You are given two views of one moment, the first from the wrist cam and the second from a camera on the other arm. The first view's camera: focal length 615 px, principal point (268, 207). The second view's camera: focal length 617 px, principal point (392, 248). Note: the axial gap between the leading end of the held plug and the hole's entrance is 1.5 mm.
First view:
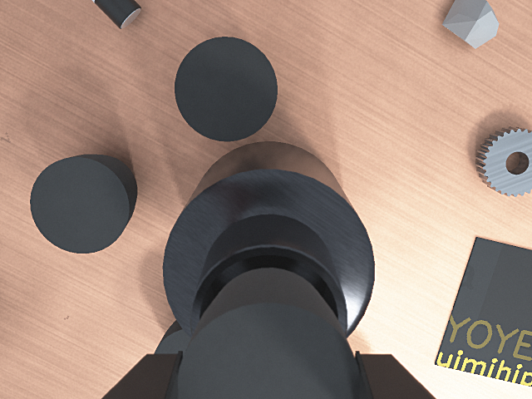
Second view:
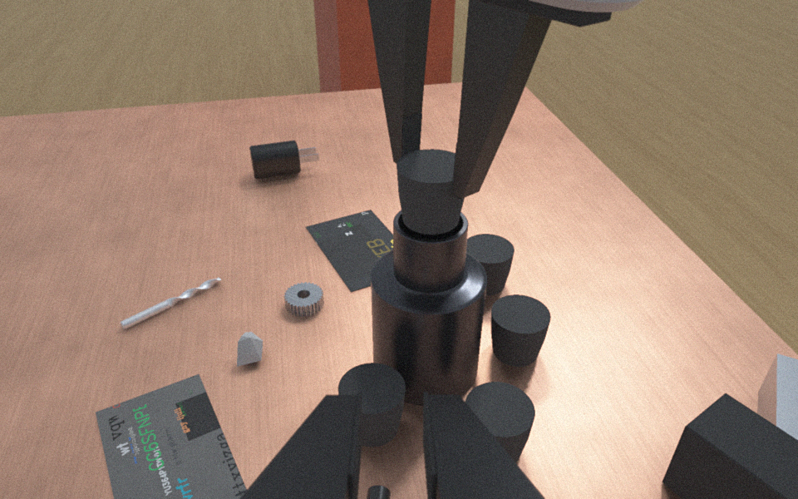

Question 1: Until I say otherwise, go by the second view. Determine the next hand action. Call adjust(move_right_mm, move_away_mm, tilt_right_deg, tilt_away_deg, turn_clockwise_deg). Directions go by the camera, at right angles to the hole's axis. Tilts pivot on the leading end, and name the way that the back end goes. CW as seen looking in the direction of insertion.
adjust(0.0, 0.0, 0, 0, 0)
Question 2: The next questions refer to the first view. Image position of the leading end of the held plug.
(268, 324)
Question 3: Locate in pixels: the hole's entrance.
(268, 321)
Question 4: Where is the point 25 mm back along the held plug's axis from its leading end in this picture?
(268, 380)
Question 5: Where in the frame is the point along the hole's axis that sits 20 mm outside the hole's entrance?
(268, 363)
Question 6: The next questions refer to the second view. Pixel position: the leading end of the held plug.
(430, 218)
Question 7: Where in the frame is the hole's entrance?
(430, 221)
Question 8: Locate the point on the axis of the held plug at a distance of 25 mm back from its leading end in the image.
(432, 171)
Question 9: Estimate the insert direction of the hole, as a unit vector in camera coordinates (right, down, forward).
[0.00, 0.82, 0.58]
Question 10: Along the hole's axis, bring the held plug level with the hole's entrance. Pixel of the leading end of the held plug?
(430, 221)
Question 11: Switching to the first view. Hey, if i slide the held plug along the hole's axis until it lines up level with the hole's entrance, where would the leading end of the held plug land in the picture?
(268, 321)
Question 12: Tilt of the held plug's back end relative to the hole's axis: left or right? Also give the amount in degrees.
0°
